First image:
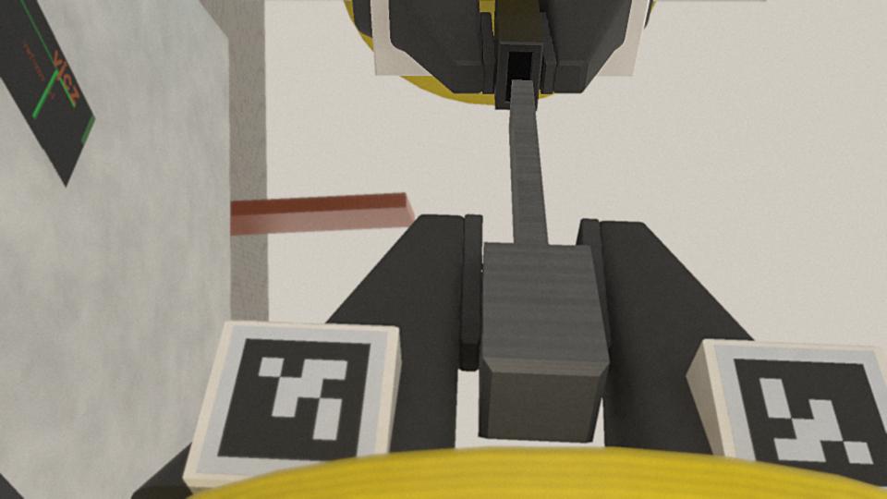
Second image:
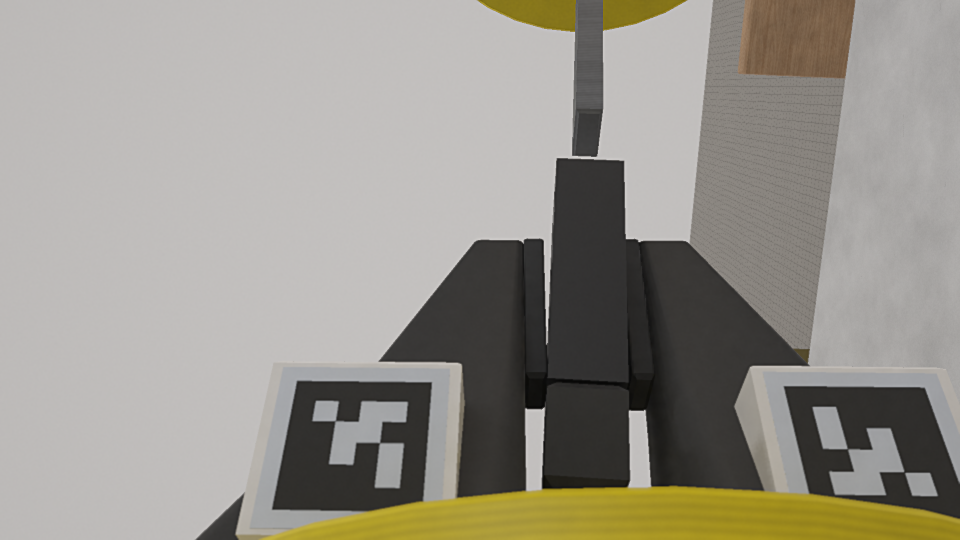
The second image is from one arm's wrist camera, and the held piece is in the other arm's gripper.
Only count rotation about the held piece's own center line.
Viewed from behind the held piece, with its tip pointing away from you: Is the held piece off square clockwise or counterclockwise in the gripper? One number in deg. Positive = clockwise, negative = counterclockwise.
0
